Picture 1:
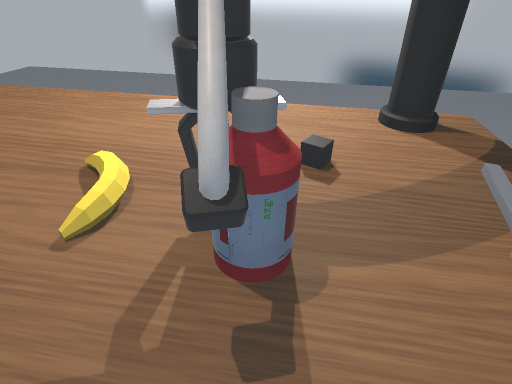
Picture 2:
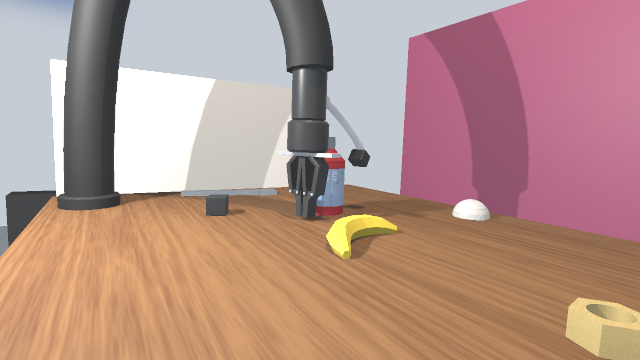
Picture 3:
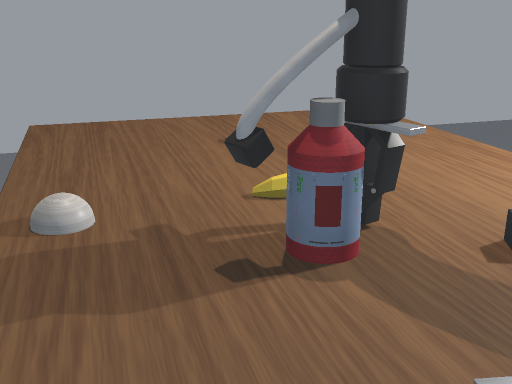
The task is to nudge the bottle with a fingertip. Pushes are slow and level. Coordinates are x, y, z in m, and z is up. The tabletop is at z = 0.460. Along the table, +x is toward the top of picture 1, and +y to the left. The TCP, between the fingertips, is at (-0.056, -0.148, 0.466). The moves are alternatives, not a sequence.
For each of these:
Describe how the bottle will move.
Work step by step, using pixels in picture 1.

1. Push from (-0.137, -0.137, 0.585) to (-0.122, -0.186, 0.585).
Center of mass: (253, 198)
Path: (183, 106) to (269, 100)
The push is 0.125 m up, and the edge of the base is 0.032 m past the center of mass.
Tipping takes table friction over about 0.3, and most tables have more.
Answer: It starts to tip over.

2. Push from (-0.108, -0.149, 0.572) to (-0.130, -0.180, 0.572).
Center of mass: (253, 198)
Path: (211, 113) to (258, 125)
The push is 0.112 m up, and the edge of the base is 0.032 m past the center of mass.
Tipping takes table friction over about 0.3, and most tables have more.
Answer: It starts to tip over.
